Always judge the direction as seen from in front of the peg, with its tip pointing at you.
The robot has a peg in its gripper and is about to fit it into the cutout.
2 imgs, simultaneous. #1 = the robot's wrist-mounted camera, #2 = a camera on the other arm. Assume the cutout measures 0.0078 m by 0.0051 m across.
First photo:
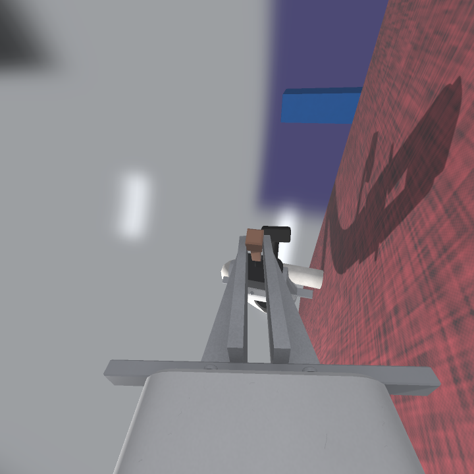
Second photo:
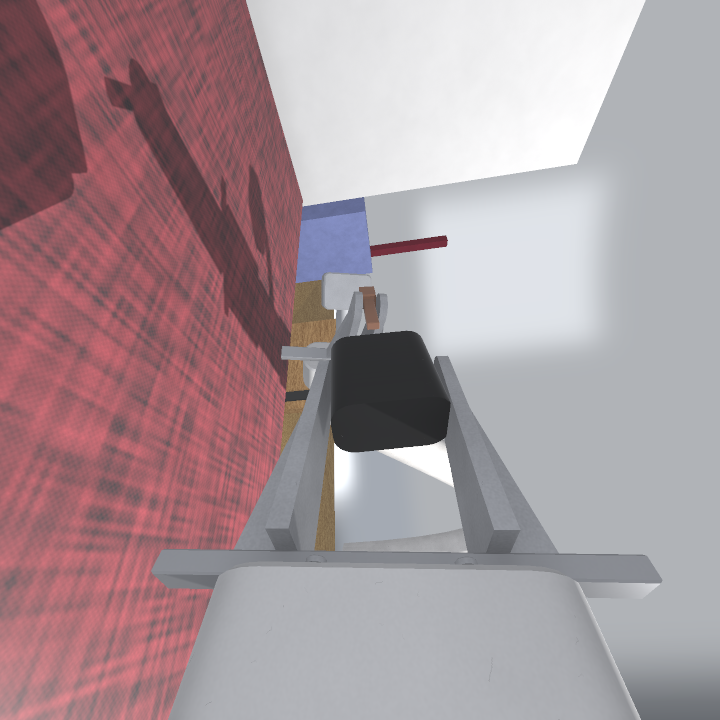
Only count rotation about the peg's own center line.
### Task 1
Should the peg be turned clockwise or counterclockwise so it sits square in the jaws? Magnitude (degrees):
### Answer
9° clockwise
